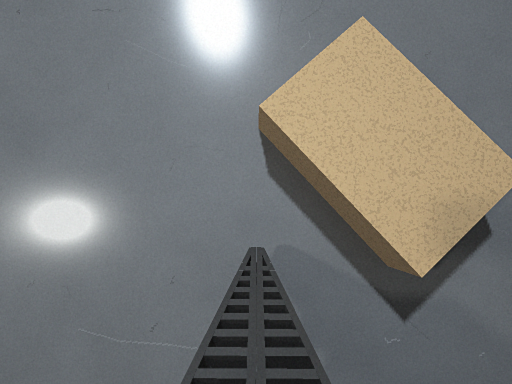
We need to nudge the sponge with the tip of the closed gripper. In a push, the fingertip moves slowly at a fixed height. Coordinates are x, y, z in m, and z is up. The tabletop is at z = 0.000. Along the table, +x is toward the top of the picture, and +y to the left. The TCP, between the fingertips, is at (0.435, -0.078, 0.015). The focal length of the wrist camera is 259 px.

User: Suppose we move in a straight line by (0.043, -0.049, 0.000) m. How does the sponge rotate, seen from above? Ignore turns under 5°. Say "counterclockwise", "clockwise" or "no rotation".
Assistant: no rotation
